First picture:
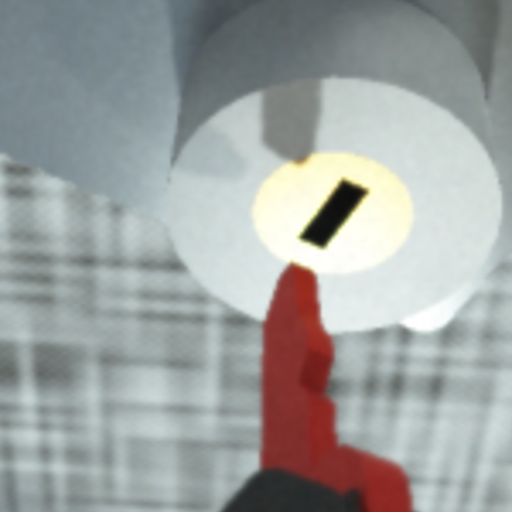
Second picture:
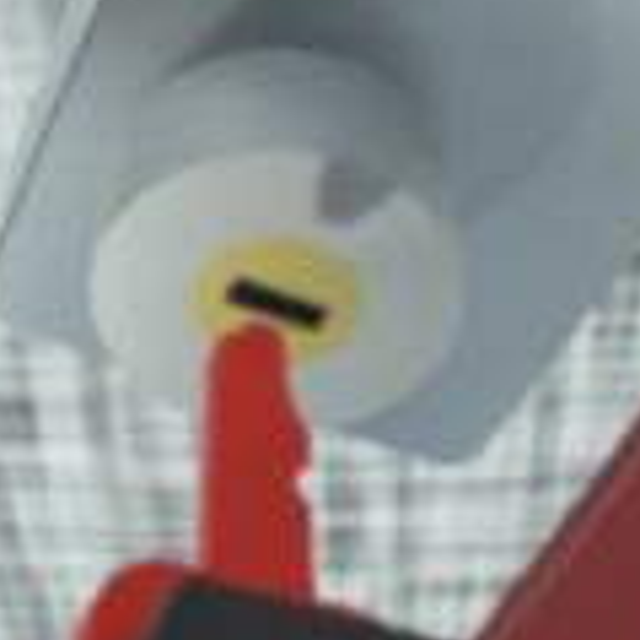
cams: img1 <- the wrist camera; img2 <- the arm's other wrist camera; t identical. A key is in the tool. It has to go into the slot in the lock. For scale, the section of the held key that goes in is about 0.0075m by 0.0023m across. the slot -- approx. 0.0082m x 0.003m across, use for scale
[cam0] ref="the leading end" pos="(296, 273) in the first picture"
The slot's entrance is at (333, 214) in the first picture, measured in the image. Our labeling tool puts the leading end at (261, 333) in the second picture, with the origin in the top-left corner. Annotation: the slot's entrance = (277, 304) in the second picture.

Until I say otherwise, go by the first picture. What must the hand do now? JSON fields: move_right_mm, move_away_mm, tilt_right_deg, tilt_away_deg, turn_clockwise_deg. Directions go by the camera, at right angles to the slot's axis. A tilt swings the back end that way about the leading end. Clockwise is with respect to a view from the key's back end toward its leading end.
{"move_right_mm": 3.0, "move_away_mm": -0.8, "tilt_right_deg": -2, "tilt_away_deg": 0, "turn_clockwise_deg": 0}
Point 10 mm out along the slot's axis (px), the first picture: (333, 298)
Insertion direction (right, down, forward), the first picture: [0.01, -0.57, 0.82]
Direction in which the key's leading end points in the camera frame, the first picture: [-0.02, -0.57, 0.82]
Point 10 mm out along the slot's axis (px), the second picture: (275, 398)
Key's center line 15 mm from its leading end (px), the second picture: (258, 496)
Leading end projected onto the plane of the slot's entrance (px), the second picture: (262, 276)
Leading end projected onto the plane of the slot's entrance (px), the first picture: (298, 221)
